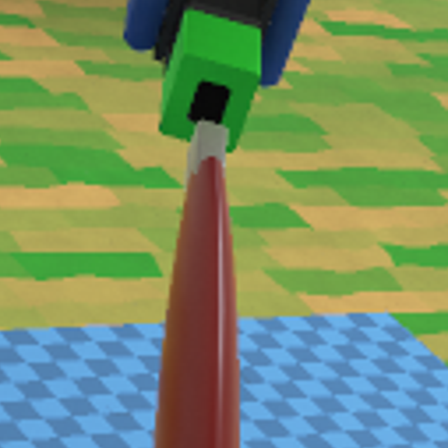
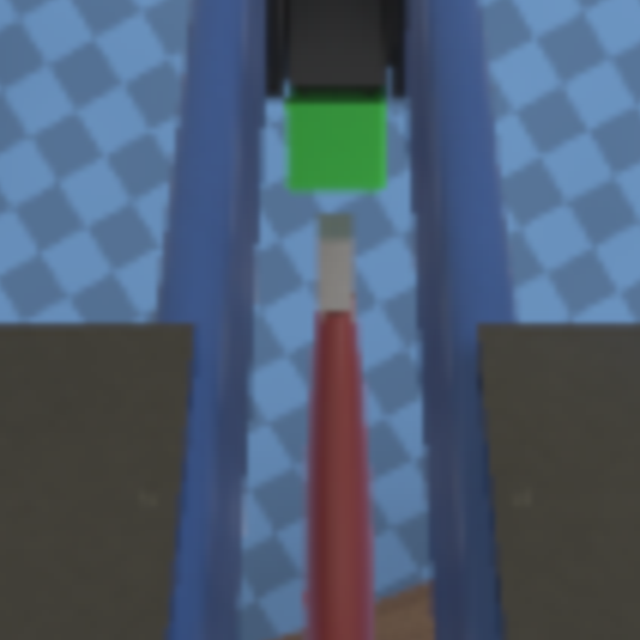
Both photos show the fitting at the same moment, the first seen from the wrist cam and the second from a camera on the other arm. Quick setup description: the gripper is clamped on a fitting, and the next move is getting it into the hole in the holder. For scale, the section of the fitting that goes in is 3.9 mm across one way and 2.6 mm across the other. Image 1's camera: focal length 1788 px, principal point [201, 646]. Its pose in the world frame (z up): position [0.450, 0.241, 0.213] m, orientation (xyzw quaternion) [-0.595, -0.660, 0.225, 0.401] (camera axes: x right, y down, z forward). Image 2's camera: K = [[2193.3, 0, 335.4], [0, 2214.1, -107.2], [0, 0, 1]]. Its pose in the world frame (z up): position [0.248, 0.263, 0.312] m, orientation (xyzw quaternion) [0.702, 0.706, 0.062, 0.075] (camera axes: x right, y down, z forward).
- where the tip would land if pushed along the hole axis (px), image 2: [335, 160]
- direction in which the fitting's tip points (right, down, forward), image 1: [0.02, -0.77, 0.64]
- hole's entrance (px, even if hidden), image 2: [335, 159]
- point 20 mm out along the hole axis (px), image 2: [335, 388]
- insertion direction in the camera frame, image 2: [0.00, -0.91, -0.41]
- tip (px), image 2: [335, 225]
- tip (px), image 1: [206, 140]
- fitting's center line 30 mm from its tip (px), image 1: [197, 378]

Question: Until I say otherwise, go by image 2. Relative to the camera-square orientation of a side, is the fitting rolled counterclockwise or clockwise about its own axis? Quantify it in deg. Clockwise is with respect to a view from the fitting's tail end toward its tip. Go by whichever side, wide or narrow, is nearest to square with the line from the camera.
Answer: Unclear from this view: probably between 27° clockwise and 23° counterclockwise. A closer look or another angle would help.
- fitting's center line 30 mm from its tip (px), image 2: [338, 551]
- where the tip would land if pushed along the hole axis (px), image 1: [208, 103]
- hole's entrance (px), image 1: [209, 104]
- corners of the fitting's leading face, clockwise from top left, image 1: [198, 117], [228, 126], [214, 163], [185, 155]
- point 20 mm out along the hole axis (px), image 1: [201, 248]

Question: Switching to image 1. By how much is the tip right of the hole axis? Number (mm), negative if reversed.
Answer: 0.0
